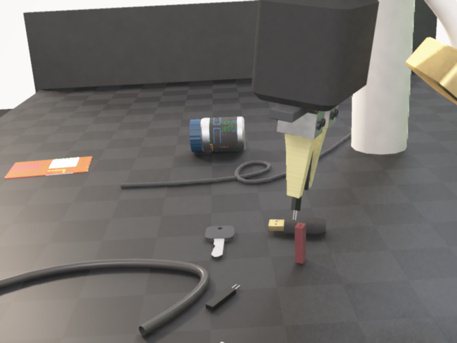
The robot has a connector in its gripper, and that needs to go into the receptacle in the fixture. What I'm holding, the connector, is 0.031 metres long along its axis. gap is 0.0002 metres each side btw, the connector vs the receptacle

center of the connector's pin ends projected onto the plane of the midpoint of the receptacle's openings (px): [294, 224]
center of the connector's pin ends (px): [294, 219]
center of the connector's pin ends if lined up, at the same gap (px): [300, 220]
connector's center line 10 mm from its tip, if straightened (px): [294, 206]
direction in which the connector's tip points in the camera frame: [-0.11, 0.99, -0.11]
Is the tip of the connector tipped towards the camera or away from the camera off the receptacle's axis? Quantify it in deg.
Unclear from this view: somewhere between 45 degrees towards and 17 degrees towards. A closer look or another angle would help.
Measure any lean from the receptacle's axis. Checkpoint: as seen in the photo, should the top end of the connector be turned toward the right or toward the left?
left
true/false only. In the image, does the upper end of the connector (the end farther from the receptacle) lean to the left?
false
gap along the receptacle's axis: 4 mm
